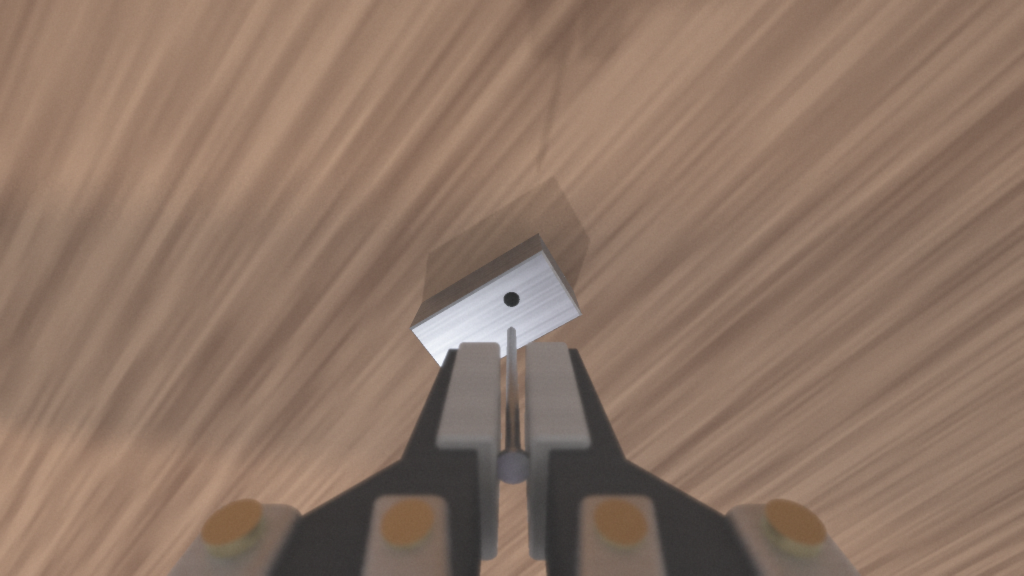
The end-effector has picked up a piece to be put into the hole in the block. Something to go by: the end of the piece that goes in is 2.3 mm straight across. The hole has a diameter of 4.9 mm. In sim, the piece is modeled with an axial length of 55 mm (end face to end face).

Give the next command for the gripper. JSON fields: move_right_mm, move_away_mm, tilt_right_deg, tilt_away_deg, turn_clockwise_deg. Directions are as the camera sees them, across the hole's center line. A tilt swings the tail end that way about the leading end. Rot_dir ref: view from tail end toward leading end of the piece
{"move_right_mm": 0.0, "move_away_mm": -0.5, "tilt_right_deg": 0, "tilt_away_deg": 7, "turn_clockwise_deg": 0}
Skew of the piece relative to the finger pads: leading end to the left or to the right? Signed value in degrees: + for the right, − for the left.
0
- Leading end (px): [511, 326]
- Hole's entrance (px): [511, 299]
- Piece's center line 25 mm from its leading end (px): [511, 369]
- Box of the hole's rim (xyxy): [503, 291, 519, 306]
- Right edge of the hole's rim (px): [519, 299]
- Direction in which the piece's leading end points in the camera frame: [-0.01, -0.25, 0.97]
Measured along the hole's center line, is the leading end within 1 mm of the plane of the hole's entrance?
No
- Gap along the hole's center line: 16.8 mm
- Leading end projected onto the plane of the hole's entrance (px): [511, 301]
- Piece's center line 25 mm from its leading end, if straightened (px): [511, 382]
